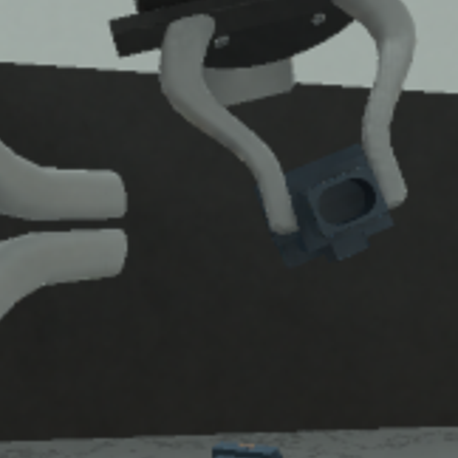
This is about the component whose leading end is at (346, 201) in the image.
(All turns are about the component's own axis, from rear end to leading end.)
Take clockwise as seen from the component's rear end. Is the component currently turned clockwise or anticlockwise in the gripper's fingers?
Clockwise
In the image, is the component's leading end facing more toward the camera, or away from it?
Toward
